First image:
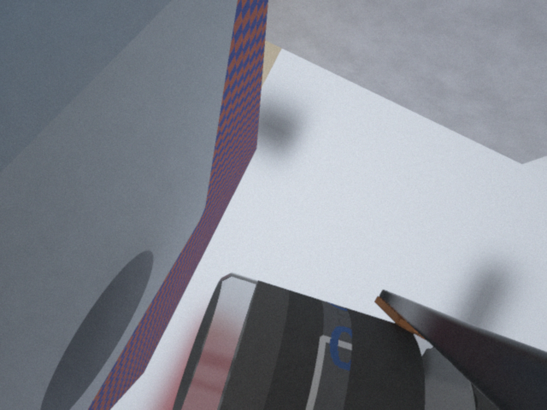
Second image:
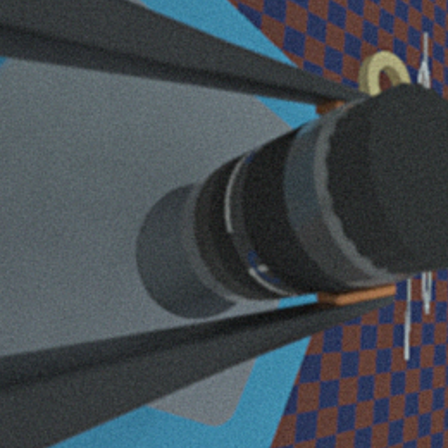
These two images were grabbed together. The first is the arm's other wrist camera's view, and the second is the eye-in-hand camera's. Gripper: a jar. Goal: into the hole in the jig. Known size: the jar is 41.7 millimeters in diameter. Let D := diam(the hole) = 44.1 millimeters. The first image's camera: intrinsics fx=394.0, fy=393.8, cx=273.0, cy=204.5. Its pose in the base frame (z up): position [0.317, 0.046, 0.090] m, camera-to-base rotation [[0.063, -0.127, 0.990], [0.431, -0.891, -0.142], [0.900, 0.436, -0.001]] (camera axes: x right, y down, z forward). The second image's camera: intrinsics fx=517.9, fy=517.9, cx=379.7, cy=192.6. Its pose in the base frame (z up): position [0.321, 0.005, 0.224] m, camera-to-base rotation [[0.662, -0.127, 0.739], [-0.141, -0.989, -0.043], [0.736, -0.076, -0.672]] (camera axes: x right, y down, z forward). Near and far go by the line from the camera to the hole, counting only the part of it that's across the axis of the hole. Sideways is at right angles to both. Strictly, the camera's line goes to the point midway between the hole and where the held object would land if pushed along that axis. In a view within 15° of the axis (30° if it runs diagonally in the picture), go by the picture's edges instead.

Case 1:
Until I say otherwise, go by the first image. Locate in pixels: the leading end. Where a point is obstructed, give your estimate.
[197, 351]
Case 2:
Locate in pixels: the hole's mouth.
[105, 332]
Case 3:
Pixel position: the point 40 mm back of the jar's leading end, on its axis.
[352, 400]
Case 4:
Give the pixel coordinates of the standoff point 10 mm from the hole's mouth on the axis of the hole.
[142, 350]
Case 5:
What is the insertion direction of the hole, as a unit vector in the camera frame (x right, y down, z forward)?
[-0.90, -0.44, 0.00]
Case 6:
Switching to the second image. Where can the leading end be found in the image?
[244, 232]
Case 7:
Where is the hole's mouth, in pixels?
[204, 250]
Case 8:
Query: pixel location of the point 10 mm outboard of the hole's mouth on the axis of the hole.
[221, 249]
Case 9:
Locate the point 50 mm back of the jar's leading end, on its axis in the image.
[361, 195]
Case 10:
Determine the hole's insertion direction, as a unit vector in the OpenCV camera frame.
[-0.74, 0.08, 0.67]
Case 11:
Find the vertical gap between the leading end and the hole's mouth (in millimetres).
22.3 mm
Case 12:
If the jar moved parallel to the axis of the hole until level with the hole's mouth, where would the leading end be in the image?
[206, 234]
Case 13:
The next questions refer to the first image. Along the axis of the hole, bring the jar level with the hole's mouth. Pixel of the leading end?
[115, 312]
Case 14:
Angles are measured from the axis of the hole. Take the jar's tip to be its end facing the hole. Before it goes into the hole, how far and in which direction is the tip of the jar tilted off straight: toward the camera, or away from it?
4° away from the camera
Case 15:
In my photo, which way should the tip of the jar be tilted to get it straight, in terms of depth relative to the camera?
Toward the camera
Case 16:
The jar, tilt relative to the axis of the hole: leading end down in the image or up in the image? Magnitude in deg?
down, 8°
